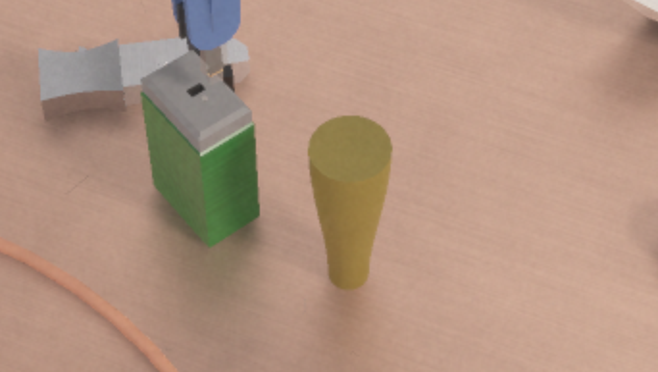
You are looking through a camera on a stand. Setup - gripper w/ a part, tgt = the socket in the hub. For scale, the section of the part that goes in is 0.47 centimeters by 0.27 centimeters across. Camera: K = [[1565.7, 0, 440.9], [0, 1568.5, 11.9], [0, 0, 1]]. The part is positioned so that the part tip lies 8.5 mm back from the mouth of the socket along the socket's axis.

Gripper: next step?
Tilt the part's upper end 4° closer to the camera, pivoting on its tip. Move the part 0.0062 m left and 0.0038 m farther from the camera. Then push it straight in.
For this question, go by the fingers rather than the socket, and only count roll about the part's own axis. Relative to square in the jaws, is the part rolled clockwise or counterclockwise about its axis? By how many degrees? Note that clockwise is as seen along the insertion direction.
Can't tell exactly from this view: probably between 25° clockwise and 15° counterclockwise. I'd look again from closer, or from another side.
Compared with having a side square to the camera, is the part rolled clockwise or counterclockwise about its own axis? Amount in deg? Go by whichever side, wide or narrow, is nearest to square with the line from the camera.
Can't tell exactly from this view: probably between 2° counterclockwise and 42° counterclockwise. I'd look again from closer, or from another side.
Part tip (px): (214, 80)
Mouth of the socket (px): (196, 90)
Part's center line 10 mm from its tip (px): (213, 57)
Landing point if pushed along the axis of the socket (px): (216, 97)
